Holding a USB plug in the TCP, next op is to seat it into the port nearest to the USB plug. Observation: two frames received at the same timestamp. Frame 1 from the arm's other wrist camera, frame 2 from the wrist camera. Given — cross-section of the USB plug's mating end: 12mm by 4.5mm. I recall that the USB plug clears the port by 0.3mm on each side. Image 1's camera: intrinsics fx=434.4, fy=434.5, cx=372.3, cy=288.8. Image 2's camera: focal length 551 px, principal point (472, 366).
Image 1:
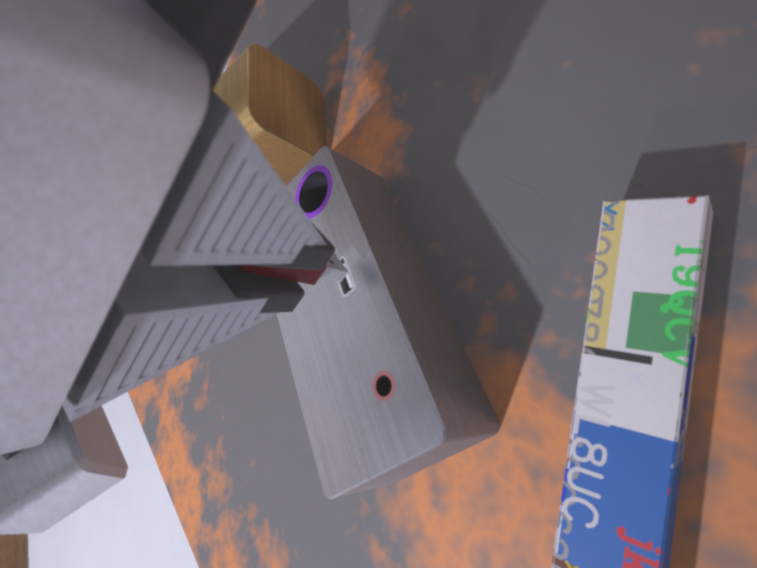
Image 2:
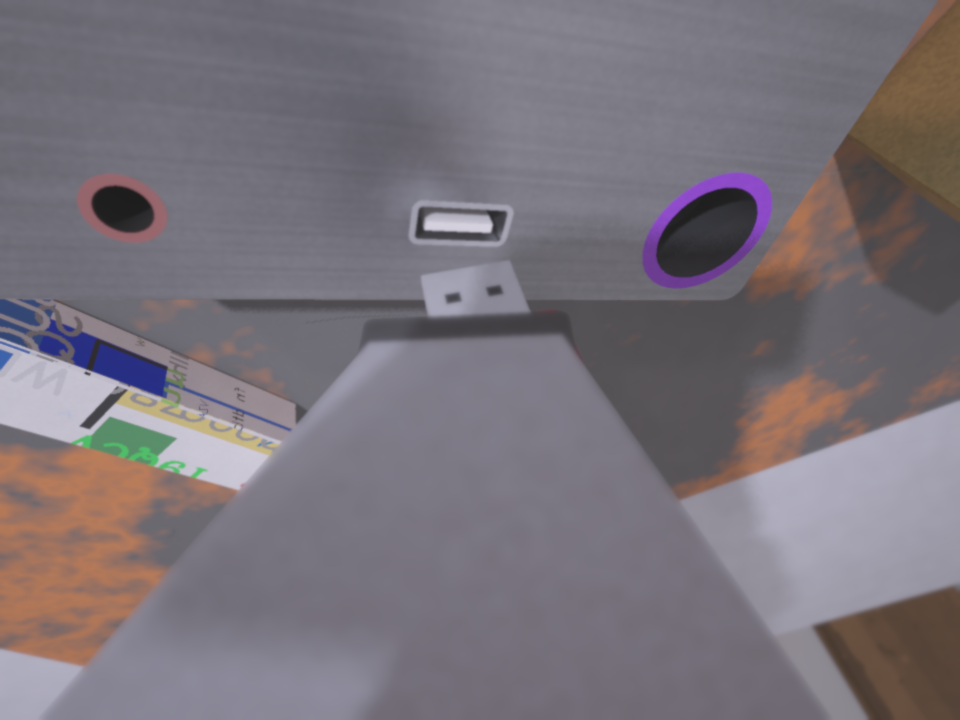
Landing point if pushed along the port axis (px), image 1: (351, 269)
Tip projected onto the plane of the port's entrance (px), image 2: (455, 249)
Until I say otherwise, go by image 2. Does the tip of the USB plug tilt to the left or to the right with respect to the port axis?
Right
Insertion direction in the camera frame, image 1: [0.66, 0.17, 0.74]
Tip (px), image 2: (466, 279)
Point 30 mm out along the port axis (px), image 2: (524, 388)
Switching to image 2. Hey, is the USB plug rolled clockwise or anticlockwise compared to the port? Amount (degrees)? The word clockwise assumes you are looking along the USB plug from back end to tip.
15° anticlockwise
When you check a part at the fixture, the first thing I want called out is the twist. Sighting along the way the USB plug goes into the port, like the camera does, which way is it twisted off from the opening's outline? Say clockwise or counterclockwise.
counterclockwise
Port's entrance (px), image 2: (461, 224)
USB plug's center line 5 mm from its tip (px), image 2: (473, 304)
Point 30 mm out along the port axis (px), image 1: (271, 256)
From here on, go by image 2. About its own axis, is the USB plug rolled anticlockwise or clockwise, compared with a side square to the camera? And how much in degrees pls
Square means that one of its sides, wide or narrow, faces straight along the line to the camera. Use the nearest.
9° clockwise
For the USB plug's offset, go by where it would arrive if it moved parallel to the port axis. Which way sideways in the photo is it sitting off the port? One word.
left
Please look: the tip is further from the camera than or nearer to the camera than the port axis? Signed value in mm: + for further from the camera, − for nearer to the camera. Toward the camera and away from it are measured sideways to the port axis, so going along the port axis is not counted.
+3.5
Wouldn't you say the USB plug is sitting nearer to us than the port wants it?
No
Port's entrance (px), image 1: (343, 276)
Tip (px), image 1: (336, 265)
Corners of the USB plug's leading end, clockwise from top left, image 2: (420, 274), (509, 258), (510, 285), (424, 300)
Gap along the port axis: 7.0 mm
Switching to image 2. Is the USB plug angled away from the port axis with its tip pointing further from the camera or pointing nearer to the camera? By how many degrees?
1° further
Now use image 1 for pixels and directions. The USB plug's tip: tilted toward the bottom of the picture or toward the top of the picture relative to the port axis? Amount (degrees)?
1° up
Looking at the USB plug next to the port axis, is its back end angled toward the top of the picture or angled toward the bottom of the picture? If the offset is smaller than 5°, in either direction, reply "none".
none
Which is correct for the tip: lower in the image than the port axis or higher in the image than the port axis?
Higher
